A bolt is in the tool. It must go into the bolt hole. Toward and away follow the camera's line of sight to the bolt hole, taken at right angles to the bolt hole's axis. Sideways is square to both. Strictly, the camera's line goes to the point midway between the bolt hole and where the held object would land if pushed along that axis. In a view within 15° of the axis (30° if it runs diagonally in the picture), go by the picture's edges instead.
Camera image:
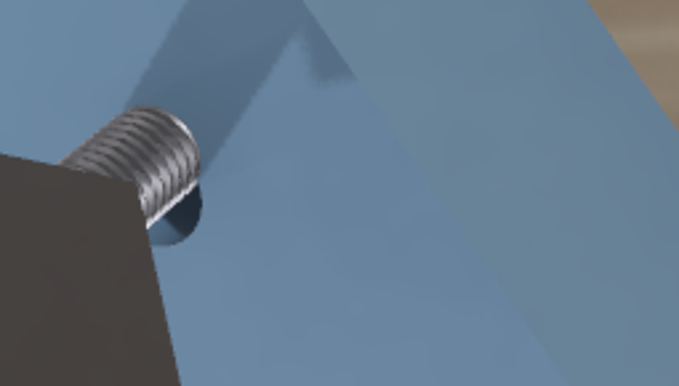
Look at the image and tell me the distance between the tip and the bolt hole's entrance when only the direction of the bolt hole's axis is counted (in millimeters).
0.2
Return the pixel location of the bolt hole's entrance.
(145, 189)
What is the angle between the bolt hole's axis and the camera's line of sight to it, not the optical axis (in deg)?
40
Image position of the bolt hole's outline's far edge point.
(109, 220)
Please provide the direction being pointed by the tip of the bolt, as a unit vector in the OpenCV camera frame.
[0.60, -0.39, 0.70]
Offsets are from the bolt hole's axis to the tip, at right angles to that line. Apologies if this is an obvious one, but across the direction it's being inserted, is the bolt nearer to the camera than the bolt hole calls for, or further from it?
nearer
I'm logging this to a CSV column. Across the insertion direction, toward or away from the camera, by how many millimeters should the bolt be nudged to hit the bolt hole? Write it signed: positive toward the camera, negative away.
-2.7
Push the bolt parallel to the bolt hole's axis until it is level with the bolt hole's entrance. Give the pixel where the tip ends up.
(158, 148)
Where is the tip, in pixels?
(157, 149)
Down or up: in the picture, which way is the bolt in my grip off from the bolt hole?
up
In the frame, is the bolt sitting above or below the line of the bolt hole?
Above
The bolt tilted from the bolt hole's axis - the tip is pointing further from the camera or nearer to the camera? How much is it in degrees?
0°
